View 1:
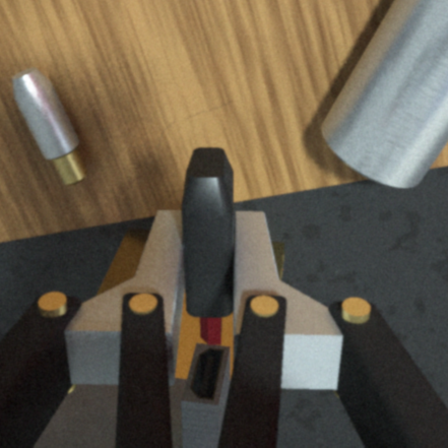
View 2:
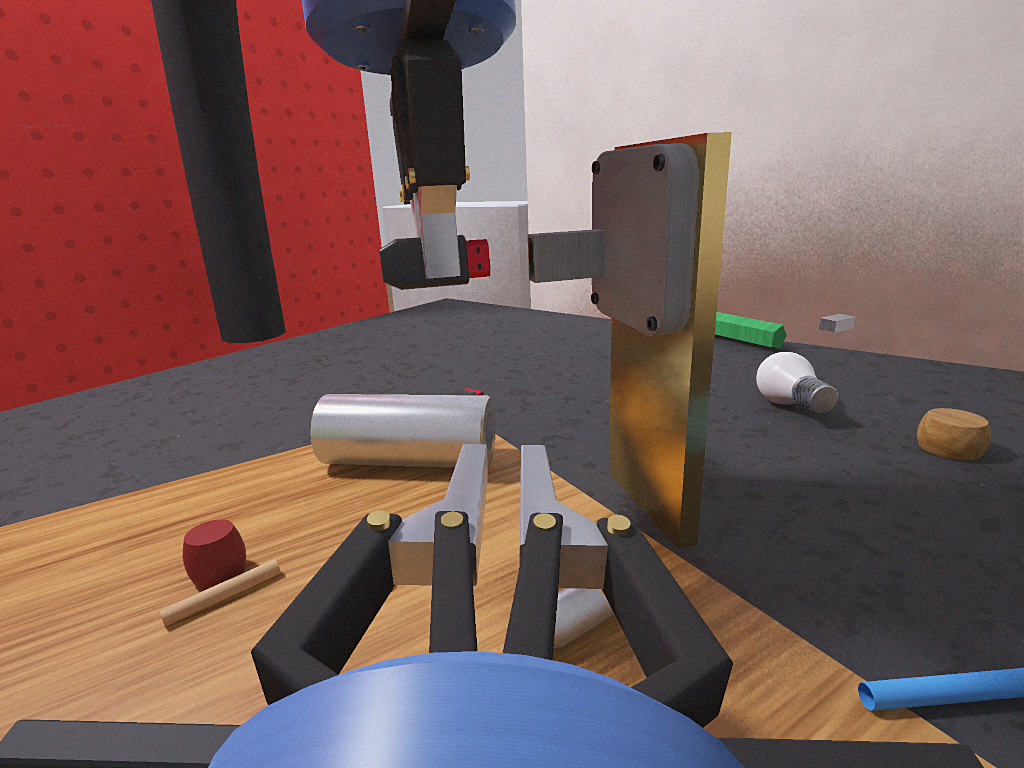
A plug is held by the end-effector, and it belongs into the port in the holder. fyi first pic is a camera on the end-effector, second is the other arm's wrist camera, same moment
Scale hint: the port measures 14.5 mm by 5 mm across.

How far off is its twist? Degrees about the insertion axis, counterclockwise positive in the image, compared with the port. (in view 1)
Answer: +8
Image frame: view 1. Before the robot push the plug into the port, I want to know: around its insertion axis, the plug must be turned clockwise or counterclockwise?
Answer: Clockwise
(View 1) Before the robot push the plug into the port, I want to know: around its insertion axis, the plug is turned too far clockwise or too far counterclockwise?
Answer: Too far counterclockwise
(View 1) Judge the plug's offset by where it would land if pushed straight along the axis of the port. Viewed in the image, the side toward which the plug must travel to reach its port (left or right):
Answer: Left
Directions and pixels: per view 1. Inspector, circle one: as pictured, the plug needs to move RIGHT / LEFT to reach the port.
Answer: Left
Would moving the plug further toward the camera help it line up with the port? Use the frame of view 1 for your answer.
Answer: No
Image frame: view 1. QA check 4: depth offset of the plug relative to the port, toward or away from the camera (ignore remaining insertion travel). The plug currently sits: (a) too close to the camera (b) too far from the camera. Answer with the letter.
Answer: a
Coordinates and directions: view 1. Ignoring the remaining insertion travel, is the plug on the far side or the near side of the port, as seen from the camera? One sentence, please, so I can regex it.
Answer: It is on the near side.
